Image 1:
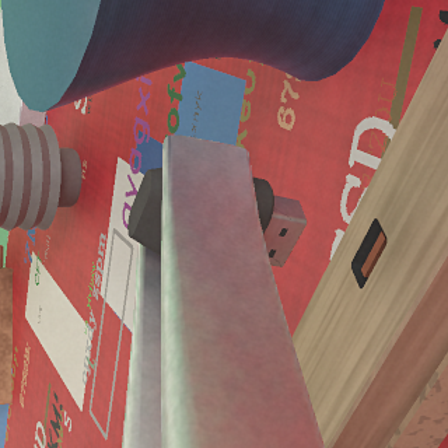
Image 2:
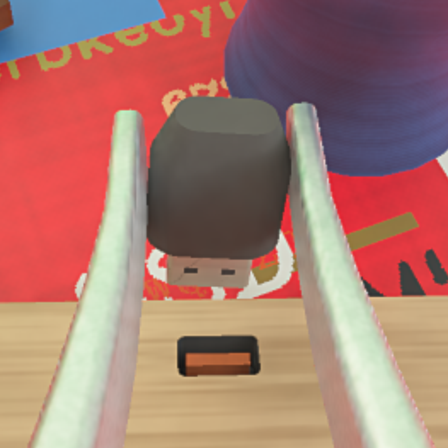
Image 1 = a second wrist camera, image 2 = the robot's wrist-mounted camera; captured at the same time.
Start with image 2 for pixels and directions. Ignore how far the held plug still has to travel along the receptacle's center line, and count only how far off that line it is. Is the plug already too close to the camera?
No
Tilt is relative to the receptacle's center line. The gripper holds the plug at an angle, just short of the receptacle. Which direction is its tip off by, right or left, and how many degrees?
Left, 3 degrees
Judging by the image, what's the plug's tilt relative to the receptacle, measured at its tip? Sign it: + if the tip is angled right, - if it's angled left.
-3°
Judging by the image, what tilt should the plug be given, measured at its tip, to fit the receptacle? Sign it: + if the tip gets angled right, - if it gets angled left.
3°
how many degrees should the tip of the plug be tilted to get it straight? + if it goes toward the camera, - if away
+2°
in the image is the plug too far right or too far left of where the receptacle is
too far left
